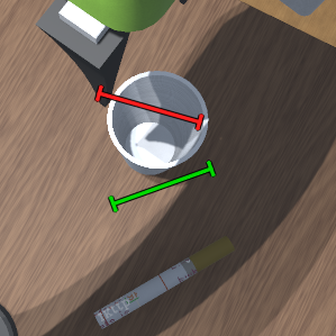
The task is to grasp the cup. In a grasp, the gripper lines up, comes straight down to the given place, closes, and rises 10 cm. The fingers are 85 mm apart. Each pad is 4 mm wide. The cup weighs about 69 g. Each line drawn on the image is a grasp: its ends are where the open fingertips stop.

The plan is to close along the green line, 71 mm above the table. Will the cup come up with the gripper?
No.
